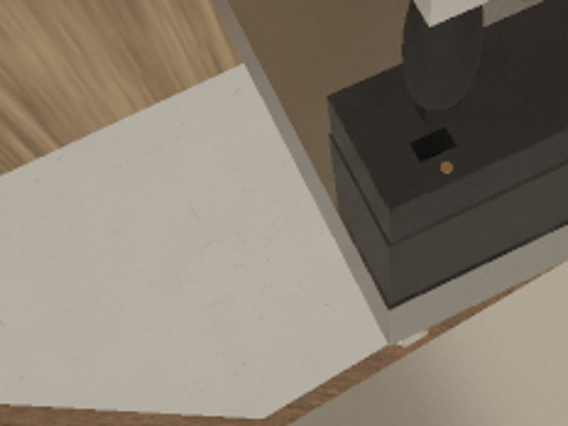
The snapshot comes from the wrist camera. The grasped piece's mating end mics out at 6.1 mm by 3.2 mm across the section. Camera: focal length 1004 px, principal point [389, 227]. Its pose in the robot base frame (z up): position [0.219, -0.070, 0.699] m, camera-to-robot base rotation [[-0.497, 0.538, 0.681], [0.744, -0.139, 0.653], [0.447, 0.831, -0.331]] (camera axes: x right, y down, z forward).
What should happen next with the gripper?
It's lined up and straight, so push it straight in.
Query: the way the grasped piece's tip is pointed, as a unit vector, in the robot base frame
[0.83, 0.56, 0.00]
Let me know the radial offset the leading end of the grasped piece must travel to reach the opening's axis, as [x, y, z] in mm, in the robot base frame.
[0.1, -0.1, -0.2]
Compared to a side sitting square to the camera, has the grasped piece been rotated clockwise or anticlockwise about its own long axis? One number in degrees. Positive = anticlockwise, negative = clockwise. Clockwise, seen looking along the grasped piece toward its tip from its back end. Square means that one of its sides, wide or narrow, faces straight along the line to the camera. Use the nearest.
+32
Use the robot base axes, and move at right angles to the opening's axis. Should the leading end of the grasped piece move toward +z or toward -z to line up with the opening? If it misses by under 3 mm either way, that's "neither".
neither
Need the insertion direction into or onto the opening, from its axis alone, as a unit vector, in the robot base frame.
[0.83, 0.56, 0.00]
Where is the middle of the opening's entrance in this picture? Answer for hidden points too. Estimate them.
[432, 144]
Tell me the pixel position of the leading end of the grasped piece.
[436, 116]
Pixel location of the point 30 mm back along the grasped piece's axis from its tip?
[445, 8]
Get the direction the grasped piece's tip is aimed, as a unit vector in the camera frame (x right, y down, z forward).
[0.01, 0.37, 0.93]
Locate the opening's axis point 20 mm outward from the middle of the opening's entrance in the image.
[437, 85]
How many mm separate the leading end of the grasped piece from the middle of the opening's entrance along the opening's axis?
10.2 mm
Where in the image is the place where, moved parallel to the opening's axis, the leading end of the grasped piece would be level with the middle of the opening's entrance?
[434, 145]
